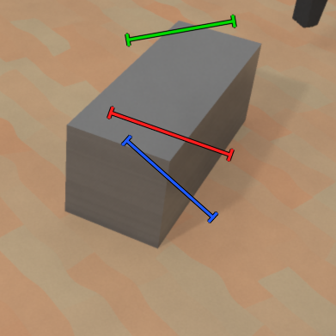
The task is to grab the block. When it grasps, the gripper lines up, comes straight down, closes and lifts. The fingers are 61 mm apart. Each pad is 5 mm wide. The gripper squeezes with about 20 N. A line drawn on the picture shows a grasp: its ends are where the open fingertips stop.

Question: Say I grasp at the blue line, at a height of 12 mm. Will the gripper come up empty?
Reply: Yes.
